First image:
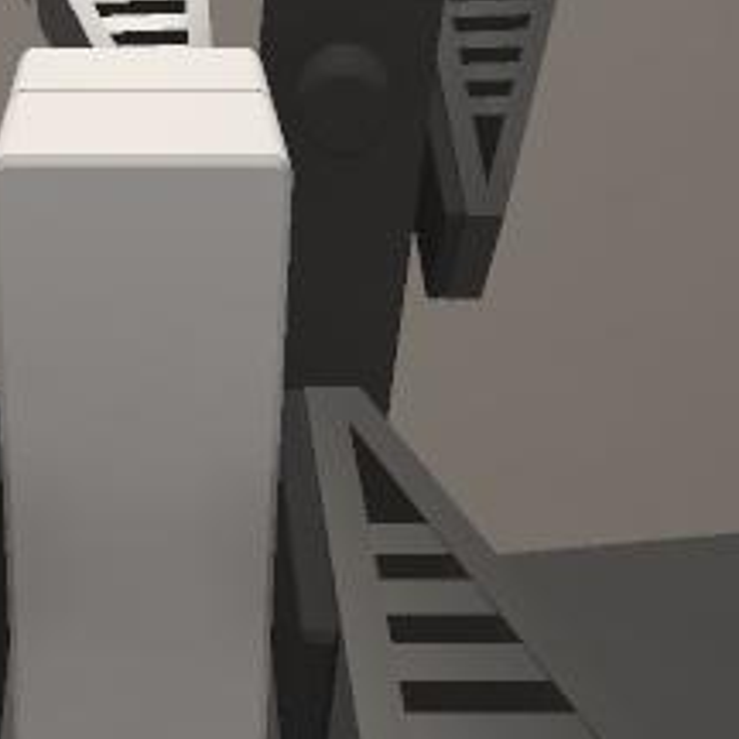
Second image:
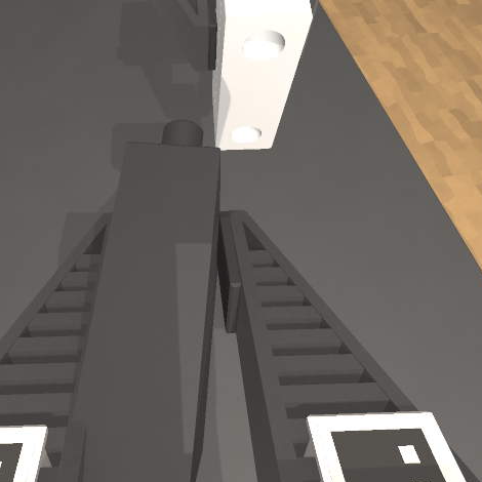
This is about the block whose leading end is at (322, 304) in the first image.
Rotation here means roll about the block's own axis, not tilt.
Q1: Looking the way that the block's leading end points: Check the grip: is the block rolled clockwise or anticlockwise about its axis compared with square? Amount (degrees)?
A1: Anticlockwise, 5.1°
